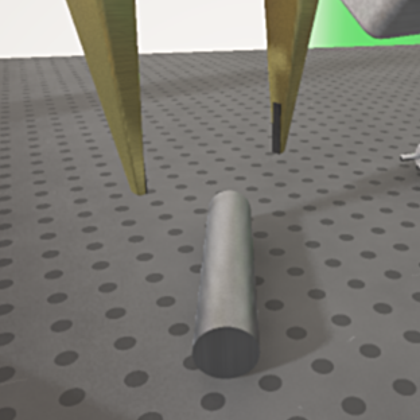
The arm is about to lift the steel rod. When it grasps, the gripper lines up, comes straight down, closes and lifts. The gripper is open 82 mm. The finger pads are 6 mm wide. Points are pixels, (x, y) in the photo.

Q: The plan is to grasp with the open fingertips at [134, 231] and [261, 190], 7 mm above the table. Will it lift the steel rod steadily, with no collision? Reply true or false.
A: false
